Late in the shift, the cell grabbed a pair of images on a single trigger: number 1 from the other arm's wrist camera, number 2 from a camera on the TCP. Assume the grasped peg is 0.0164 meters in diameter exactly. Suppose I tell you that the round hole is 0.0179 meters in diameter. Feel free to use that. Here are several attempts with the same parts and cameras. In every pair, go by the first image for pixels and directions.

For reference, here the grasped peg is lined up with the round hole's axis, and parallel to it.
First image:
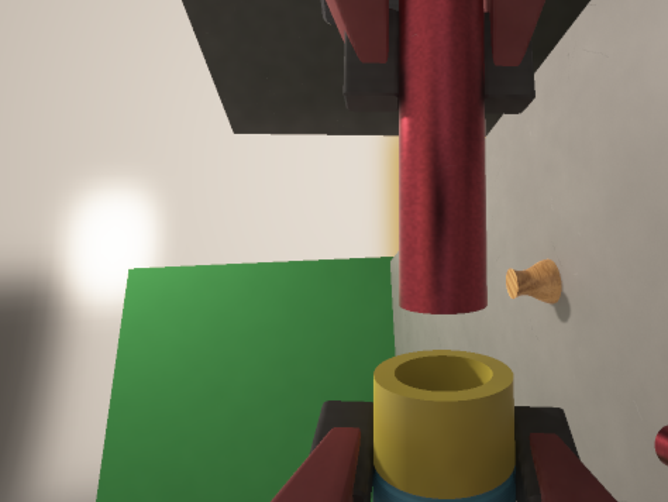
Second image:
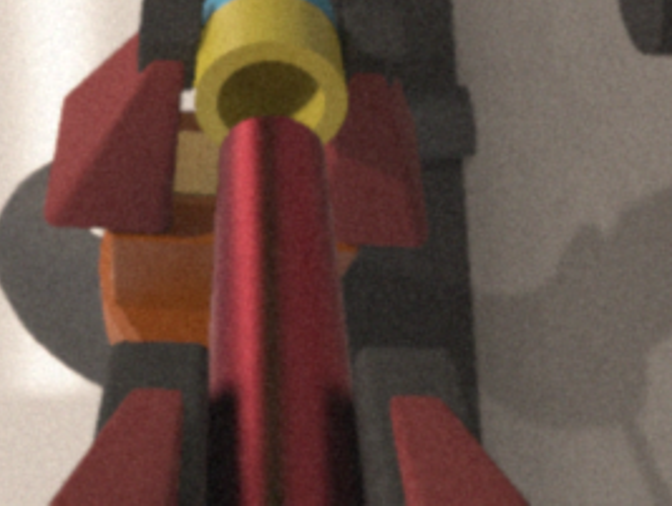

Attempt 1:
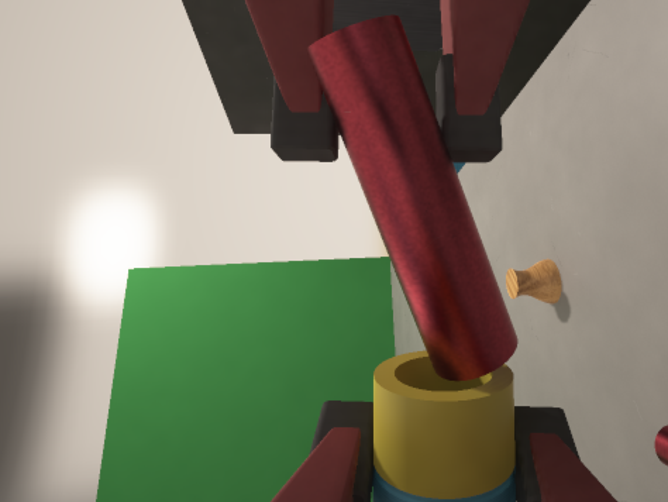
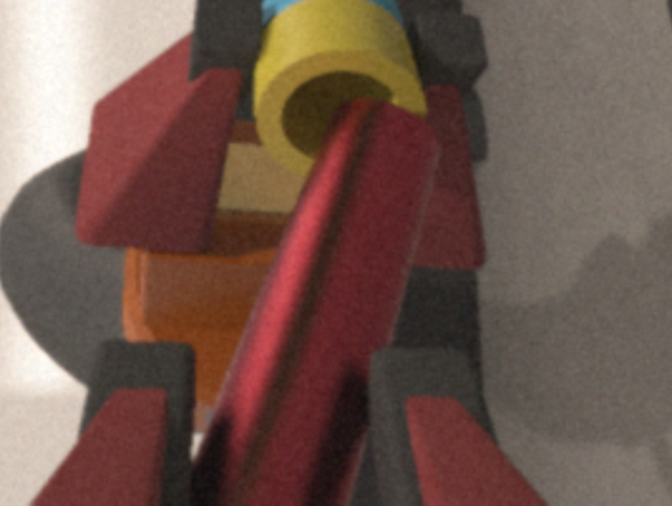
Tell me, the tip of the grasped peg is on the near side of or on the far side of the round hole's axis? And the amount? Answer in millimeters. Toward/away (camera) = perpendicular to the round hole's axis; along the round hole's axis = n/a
Far side, 0.6 mm
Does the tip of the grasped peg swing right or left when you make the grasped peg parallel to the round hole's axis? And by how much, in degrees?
Left, 19°
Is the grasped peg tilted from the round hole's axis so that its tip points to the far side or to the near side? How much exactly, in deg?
Far side, 14°
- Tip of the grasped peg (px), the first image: (474, 351)
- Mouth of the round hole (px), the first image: (443, 371)
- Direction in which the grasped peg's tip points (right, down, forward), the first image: [0.35, 0.93, 0.13]

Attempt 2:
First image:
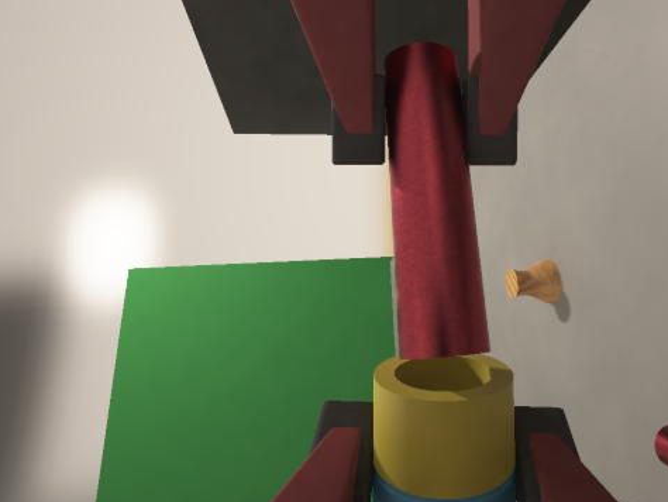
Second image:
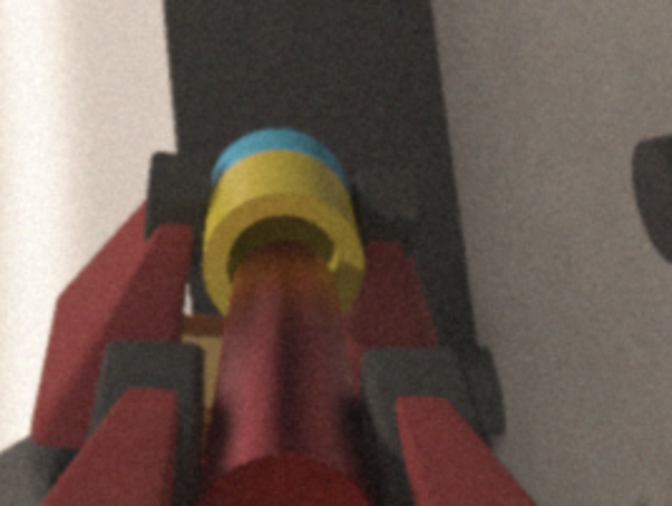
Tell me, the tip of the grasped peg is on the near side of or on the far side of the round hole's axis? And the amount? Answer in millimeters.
Near side, 2.2 mm
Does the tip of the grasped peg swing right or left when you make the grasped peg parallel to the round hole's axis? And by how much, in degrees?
Left, 5°
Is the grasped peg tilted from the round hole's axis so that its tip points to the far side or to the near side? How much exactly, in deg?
Near side, 15°
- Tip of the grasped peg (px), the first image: (444, 354)
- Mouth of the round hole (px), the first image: (443, 371)
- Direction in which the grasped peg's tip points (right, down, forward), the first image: [0.08, 0.94, -0.33]

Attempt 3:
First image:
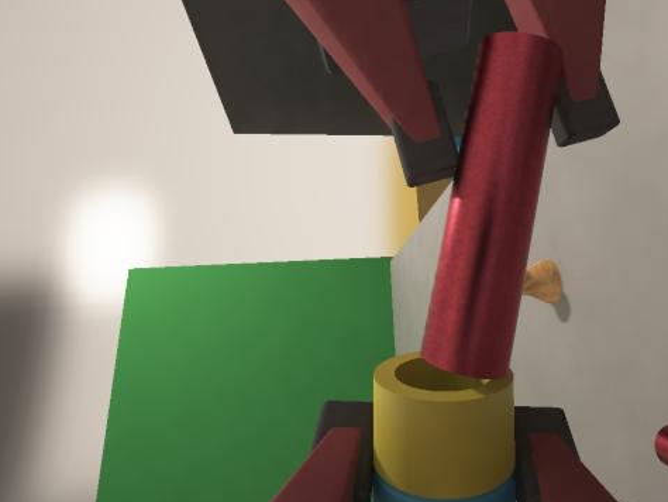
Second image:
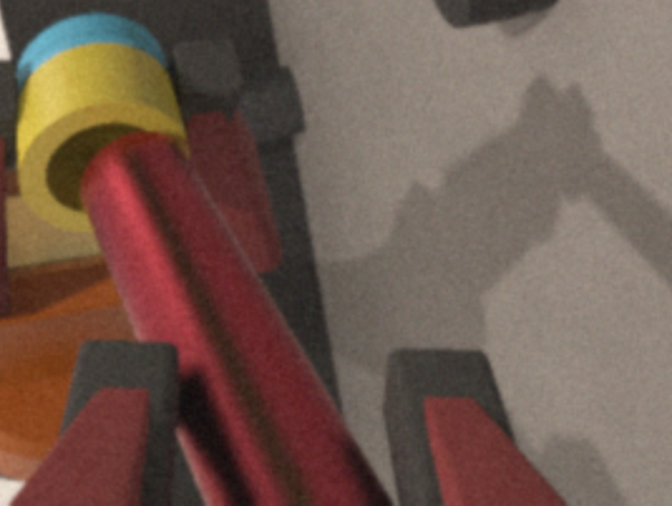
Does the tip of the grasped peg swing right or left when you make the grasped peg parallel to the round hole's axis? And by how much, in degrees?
Right, 11°
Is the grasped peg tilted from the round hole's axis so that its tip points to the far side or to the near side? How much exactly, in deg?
Near side, 3°
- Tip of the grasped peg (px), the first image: (463, 361)
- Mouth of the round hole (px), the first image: (443, 371)
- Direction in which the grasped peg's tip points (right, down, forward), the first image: [-0.20, 0.97, -0.11]
